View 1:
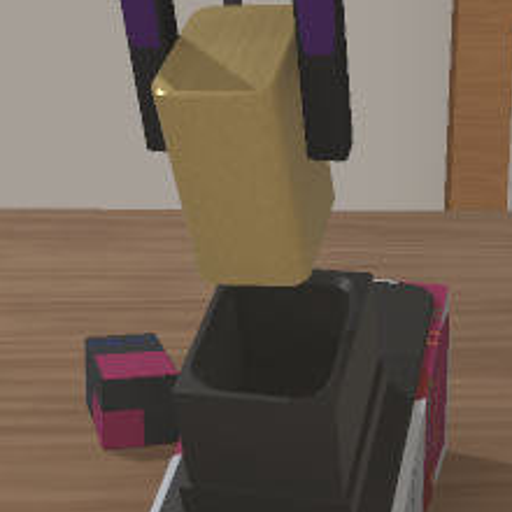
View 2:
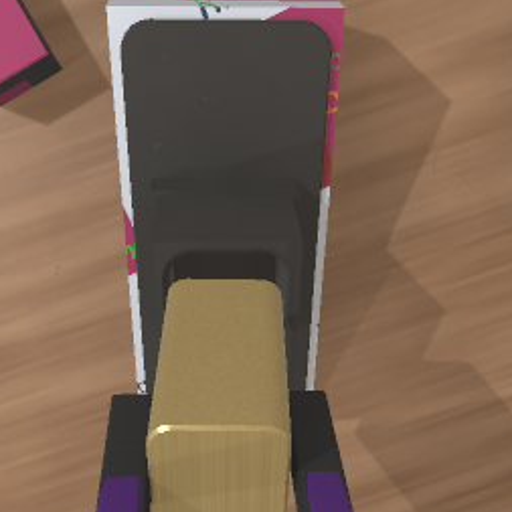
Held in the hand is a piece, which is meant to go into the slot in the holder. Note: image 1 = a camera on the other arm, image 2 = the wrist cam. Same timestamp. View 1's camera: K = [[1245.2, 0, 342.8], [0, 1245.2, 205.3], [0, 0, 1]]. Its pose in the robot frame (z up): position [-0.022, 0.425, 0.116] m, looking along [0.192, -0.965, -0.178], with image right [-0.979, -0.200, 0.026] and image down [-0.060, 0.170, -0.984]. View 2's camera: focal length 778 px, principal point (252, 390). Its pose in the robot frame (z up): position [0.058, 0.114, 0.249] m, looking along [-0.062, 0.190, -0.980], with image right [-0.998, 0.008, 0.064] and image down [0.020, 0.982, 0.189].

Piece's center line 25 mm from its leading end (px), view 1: (251, 151)
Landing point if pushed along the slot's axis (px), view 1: (277, 308)
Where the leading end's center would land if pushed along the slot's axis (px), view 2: (222, 297)
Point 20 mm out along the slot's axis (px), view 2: (231, 363)
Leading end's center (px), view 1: (269, 236)
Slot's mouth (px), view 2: (228, 323)
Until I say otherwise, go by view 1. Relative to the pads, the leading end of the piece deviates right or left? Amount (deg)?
Right, 3°
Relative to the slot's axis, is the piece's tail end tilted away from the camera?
No
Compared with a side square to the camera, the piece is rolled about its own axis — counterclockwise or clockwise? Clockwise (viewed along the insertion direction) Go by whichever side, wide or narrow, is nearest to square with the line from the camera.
Clockwise
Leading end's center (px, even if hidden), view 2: (224, 342)
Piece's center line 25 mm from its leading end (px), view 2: (222, 407)
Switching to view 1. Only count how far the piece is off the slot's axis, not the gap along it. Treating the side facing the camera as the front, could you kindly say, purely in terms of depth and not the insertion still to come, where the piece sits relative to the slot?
Behind it
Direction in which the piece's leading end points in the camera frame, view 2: [-0.01, -0.63, 0.78]
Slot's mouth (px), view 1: (277, 329)
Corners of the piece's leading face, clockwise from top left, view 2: (170, 279), (279, 281), (273, 398), (176, 397)
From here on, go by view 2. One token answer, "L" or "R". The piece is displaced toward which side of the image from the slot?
L
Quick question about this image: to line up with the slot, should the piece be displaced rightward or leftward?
It should be displaced rightward.
